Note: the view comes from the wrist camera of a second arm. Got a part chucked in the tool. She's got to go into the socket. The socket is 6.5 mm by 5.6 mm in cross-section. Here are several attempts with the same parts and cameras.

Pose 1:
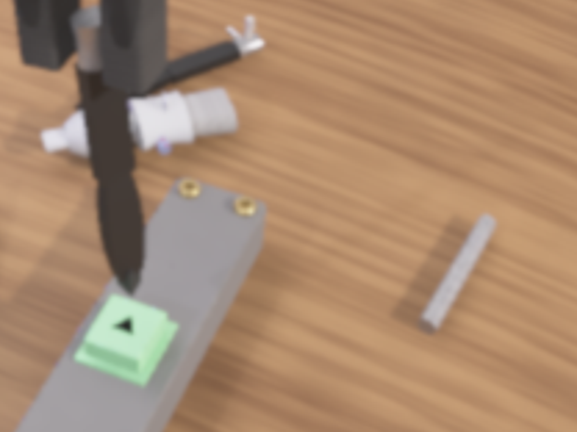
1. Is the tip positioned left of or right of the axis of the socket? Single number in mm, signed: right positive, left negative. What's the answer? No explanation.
1.8
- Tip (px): (130, 287)
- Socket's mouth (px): (125, 325)
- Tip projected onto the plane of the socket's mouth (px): (131, 315)

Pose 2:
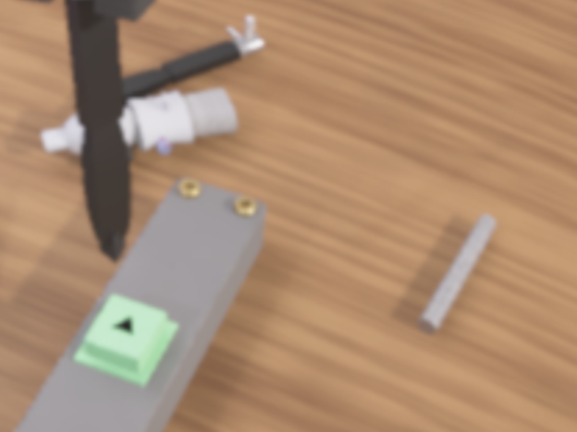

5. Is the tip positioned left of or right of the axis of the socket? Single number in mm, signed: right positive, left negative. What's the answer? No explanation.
-1.5
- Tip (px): (114, 254)
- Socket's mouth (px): (125, 325)
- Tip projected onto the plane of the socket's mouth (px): (119, 327)

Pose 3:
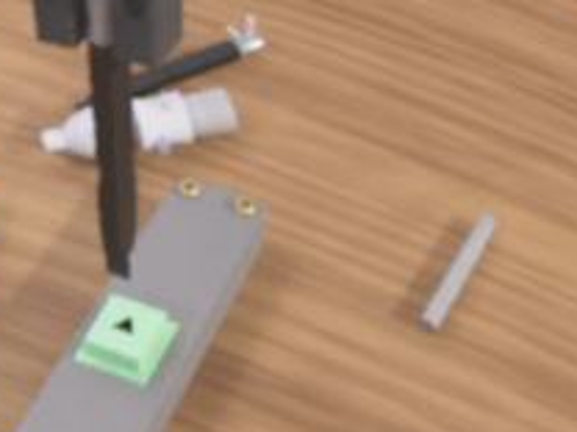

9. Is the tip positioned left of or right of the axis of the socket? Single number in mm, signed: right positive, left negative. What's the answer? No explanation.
0.0
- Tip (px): (121, 271)
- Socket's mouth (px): (125, 325)
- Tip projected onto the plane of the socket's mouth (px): (125, 325)
